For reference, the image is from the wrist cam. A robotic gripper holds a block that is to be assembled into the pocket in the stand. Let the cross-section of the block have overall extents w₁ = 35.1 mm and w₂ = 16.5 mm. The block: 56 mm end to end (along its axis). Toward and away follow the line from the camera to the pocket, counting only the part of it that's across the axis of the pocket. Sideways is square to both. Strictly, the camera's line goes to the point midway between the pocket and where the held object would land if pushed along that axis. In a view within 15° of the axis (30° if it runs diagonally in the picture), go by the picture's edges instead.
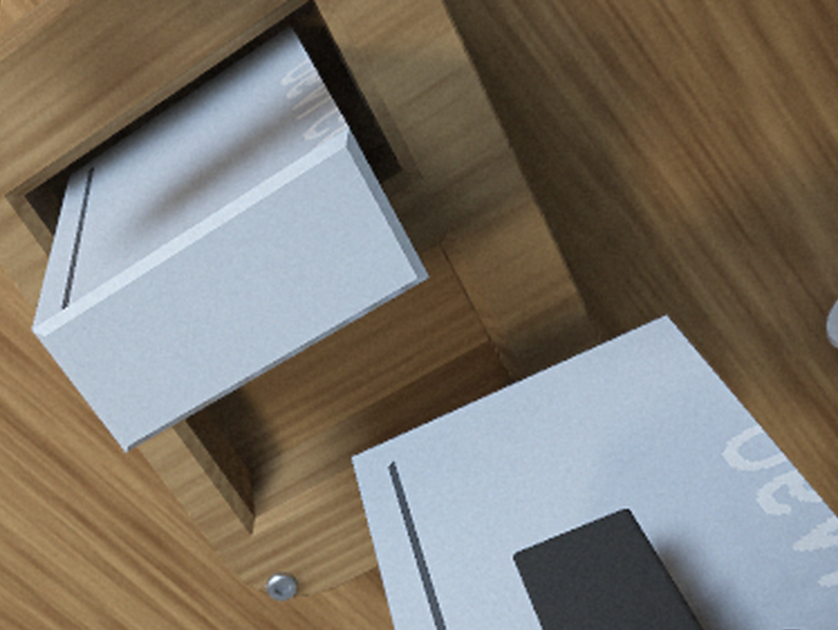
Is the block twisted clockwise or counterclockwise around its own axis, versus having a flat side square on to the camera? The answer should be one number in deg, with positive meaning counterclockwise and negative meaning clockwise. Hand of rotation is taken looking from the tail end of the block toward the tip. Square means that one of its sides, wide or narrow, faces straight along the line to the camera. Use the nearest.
-2.4
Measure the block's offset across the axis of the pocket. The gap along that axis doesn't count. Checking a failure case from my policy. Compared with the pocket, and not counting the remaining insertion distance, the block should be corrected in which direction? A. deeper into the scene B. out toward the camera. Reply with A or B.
A
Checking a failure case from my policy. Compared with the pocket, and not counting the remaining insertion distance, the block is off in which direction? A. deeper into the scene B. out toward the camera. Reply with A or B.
B
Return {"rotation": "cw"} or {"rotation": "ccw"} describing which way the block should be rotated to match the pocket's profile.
{"rotation": "ccw"}
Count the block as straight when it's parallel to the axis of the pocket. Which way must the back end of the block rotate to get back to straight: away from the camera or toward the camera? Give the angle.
Toward the camera, 2.4°
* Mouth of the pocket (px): (342, 396)
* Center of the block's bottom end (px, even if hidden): (524, 442)
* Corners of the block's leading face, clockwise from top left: (362, 455), (655, 323), (690, 428), (410, 545)
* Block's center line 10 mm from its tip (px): (549, 492)
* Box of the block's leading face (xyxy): [362, 323, 690, 545]
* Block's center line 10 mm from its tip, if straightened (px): (550, 488)
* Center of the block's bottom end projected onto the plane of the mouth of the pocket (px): (460, 328)
